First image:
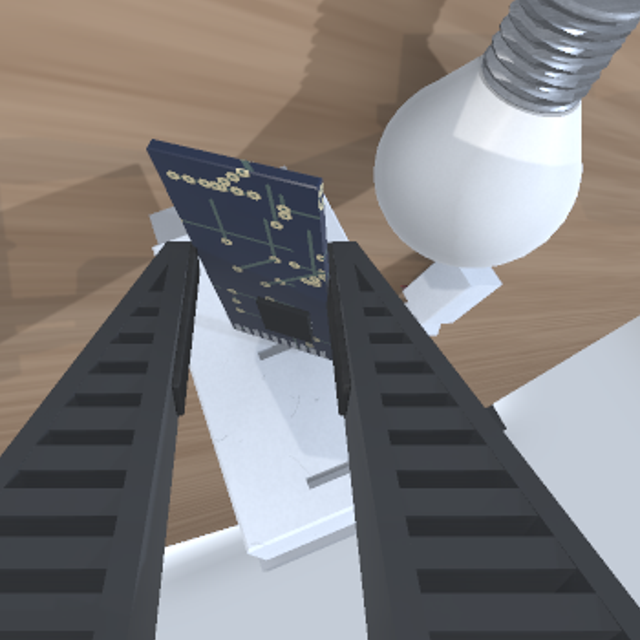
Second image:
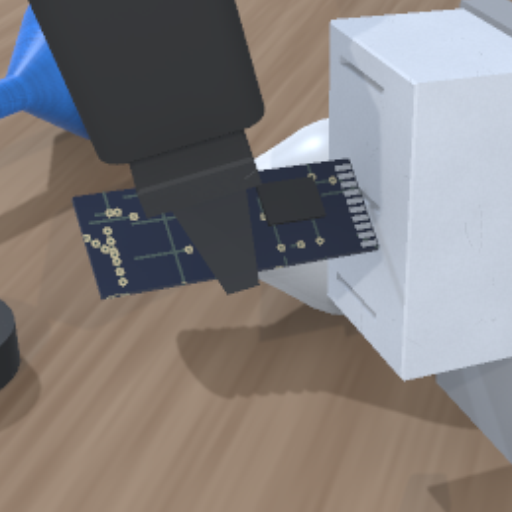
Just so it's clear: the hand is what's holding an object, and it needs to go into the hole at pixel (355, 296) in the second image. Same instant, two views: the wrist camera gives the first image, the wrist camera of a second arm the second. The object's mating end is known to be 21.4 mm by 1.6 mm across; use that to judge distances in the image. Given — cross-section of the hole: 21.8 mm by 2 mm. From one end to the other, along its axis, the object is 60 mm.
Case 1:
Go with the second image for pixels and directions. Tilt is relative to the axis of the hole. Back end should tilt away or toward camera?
away
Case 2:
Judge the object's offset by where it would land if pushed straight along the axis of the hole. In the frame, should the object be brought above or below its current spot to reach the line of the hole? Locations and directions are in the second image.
Below
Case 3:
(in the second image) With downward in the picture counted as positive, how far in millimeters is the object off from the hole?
-20 mm
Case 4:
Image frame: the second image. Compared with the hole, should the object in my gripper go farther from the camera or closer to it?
It should go farther from the camera.
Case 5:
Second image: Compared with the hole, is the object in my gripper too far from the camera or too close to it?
It's too close to the camera.
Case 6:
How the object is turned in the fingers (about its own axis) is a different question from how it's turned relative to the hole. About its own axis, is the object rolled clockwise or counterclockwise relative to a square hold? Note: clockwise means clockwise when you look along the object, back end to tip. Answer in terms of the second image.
Clockwise
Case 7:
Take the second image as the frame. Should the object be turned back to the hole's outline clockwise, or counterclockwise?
counterclockwise
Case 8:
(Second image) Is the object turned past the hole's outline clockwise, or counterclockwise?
clockwise
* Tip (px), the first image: (283, 341)
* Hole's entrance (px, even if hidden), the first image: (264, 237)
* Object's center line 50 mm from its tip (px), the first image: (243, 207)
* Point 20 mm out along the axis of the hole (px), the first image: (253, 185)
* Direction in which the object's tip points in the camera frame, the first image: [0.14, 0.48, 0.87]
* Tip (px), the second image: (363, 204)
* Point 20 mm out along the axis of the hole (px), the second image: (273, 311)
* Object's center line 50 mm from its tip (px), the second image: (135, 240)
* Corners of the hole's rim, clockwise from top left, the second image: (336, 271), (376, 313), (375, 321), (336, 279)
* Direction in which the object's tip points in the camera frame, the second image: [0.86, -0.21, 0.46]
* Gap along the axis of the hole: 1 mm
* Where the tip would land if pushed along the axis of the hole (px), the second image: (368, 203)
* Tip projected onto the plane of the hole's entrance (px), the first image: (284, 343)
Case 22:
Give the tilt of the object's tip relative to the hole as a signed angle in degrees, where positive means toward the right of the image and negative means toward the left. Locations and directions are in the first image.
+2°
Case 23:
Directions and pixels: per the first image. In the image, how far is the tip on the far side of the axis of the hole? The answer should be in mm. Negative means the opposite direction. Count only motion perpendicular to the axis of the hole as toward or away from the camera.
-26
